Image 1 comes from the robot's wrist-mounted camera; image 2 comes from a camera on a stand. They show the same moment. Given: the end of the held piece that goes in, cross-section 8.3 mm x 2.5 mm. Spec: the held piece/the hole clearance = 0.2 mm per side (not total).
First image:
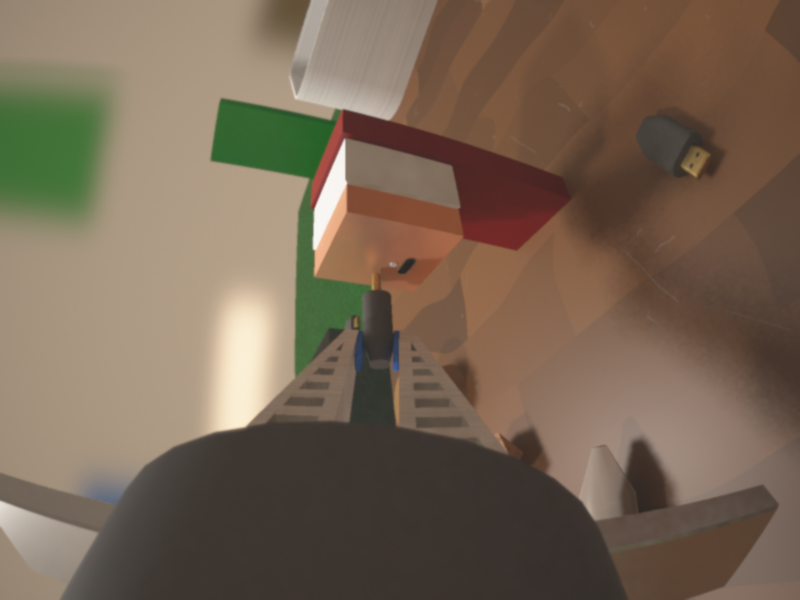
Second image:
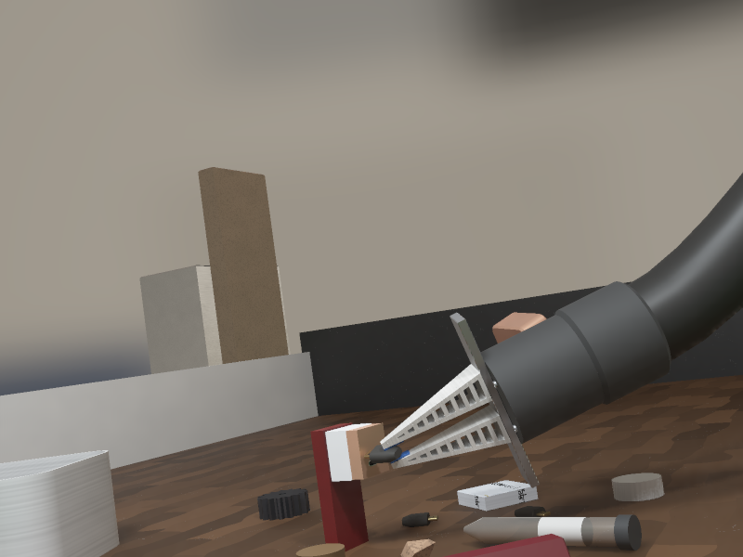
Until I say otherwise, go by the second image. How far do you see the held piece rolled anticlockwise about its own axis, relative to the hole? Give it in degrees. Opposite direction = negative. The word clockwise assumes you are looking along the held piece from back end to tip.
+24
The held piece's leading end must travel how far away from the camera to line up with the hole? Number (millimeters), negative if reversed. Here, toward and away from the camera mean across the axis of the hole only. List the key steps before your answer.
The second image: tip at [367, 454], hole at [372, 462]
The first image: tip at [376, 278], hole at [406, 266]
Let g be the gap along the axis, d the offset away from the second image's camera, and s the offset downward in the second image
s ≈ -5.8 mm
In the second image it looks -3.6 mm out along the axis: 0.81 g + 0.58 d = -3.6
In the first image it looks 2.8 mm out along the axis: 0.85 g - 0.43 d + 0.31 s = 2.8
Solving: g = 1.3 mm, d = -8.1 mm
=> +8.1
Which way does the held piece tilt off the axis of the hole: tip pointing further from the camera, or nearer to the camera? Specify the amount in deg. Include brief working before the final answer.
If it were straight, the held piece would be seen about 54° from end-on
It's seen about 51° from end-on
Its back end leans 54 - 51 = 3° nearer to the camera, so its tip points further from the camera
=> further, 3°
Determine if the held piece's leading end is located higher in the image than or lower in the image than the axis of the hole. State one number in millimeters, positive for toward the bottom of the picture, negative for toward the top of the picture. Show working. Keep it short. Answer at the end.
Tip at [367, 454], hole at [372, 462]
Gap along the axis ≈ 1.4 mm
Pushed straight in, it lands at [365, 454]
Its miss has a component of 8.6 px toward the top of the picture
Scale that way ≈ 1.48 px/mm
Offset = 8.6 / 1.48 = 5.8 mm
=> -5.8
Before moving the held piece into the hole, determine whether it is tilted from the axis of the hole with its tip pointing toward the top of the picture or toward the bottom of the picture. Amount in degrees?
up, 1°
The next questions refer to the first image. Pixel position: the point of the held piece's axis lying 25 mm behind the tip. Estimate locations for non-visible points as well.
[379, 358]
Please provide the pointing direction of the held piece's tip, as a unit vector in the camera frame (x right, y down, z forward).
[-0.06, -0.91, 0.42]
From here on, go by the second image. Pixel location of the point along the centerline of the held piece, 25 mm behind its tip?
[396, 453]
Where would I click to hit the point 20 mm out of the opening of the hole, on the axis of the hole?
[396, 461]
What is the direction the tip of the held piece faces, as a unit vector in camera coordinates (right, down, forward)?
[-0.78, 0.15, 0.61]
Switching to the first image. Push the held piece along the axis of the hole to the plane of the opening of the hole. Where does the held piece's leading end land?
[376, 275]
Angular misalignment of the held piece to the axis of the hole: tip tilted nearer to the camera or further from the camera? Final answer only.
nearer
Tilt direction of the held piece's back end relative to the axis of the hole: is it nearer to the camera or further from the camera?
further
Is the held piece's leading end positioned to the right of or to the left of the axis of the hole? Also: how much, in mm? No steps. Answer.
left, 9.3 mm
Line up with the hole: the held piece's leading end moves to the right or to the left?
right
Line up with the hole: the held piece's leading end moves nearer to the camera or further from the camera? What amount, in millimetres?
nearer, 3.4 mm
